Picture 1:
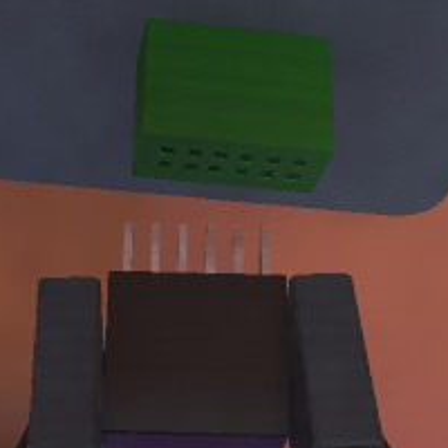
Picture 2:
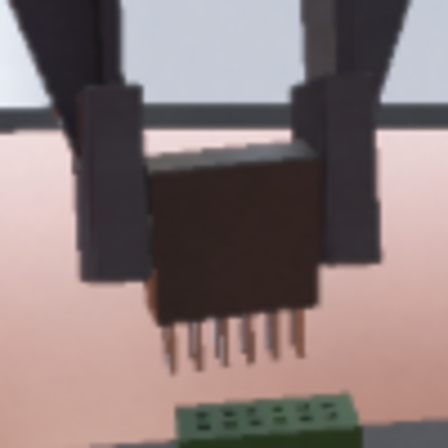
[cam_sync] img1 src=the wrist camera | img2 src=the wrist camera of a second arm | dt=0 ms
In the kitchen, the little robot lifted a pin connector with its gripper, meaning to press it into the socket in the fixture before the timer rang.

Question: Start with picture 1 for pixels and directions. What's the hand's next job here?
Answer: Turn the pin connector 8 deg clockwise, as seen from its rear end. Shift the pin connector 4 mm right and 1 mm toward the camera. Then slide it straight in.
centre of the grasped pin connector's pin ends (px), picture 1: [196, 231]
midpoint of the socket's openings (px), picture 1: [231, 164]
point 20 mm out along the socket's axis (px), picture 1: [231, 303]
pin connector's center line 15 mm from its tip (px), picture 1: [195, 339]
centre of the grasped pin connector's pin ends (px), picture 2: [234, 359]
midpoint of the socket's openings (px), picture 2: [266, 415]
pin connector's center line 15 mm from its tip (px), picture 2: [231, 254]
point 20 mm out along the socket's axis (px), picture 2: [262, 280]
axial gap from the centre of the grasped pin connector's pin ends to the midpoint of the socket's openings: 10 mm
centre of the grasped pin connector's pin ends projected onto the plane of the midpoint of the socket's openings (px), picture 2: [237, 423]
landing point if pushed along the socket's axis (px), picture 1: [197, 168]
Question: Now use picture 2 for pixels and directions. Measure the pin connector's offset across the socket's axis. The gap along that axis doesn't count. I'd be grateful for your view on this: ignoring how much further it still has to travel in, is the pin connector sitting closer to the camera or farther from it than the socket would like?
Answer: closer
